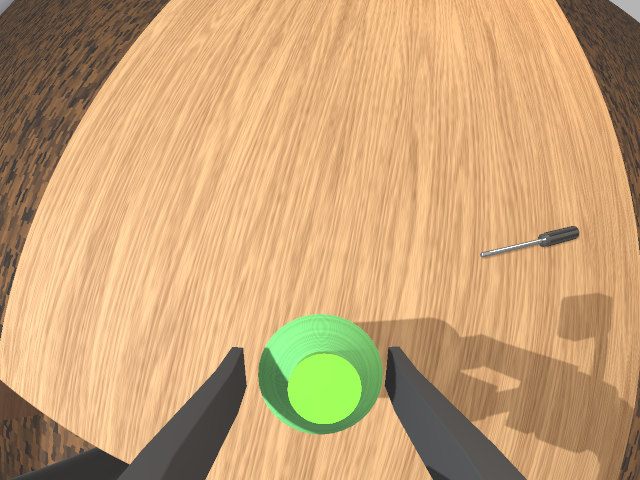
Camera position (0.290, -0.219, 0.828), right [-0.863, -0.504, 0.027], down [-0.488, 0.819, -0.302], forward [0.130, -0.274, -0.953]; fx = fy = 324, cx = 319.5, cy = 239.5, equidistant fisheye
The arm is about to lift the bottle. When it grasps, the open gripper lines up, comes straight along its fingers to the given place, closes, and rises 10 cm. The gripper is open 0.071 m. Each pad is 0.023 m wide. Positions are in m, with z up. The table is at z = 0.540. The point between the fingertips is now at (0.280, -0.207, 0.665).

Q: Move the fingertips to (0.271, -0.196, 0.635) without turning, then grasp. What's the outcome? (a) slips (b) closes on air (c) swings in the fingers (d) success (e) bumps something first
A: d
